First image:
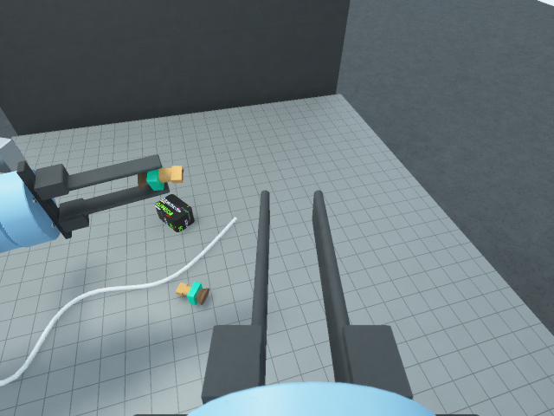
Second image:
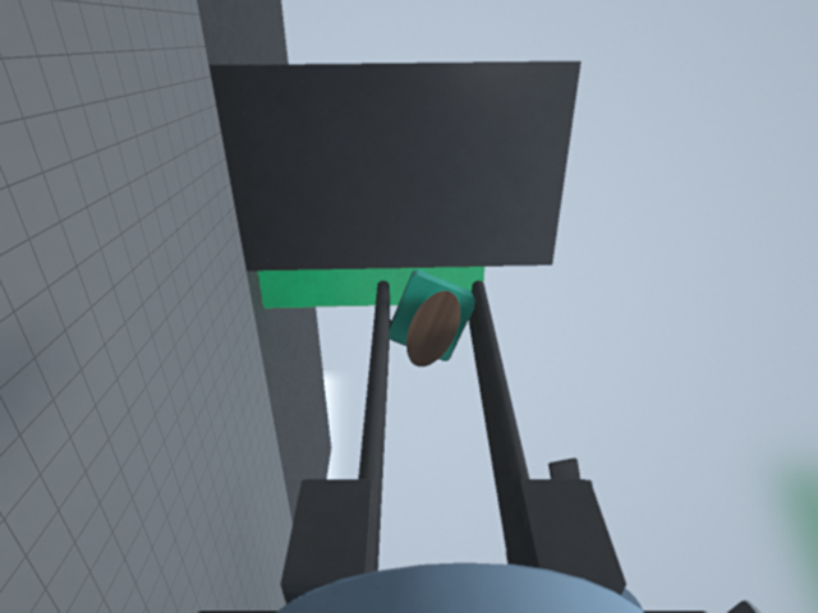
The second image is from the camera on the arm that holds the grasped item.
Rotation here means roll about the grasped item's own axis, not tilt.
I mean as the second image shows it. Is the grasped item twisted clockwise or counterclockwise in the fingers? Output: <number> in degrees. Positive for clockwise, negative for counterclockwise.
23
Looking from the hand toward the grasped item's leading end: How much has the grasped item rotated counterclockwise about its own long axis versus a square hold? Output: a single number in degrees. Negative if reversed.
-23
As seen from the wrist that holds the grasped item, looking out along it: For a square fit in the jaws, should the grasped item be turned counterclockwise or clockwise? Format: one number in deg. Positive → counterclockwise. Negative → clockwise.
23
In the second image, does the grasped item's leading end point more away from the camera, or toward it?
away
